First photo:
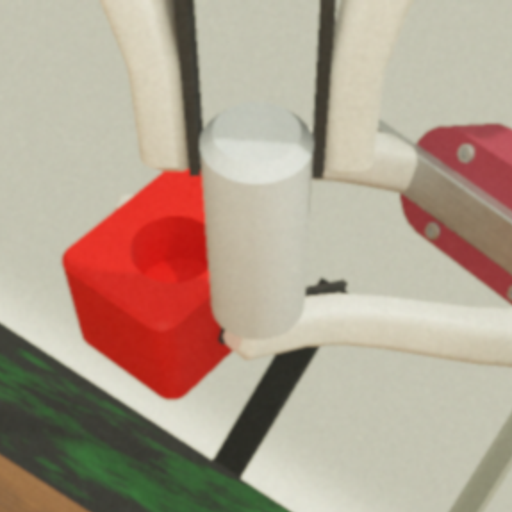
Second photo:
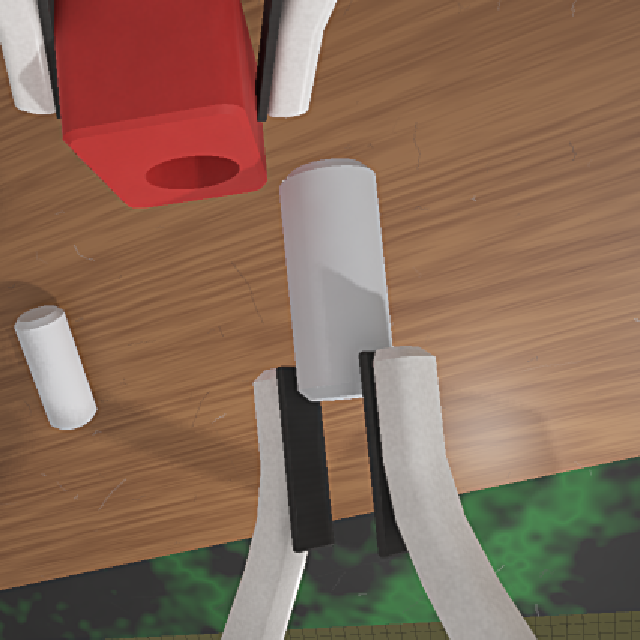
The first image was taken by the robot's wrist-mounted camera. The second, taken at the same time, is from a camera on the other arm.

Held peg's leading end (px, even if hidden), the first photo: [258, 309]
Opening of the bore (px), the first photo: [174, 248]
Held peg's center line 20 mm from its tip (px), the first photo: [257, 232]
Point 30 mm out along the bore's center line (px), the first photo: [159, 123]
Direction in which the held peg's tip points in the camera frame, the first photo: [-0.01, 0.48, 0.87]
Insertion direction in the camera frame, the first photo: [-0.01, 0.48, 0.87]
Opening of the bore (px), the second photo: [192, 173]
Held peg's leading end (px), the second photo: [325, 171]
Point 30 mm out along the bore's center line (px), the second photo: [207, 336]
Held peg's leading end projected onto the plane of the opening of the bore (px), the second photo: [324, 158]
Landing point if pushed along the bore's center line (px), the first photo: [258, 318]

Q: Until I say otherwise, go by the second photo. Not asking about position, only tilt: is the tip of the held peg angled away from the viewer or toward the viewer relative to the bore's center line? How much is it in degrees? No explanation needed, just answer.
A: 0.0°

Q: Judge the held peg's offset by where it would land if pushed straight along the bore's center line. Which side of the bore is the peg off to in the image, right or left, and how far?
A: Right, 23.9 mm
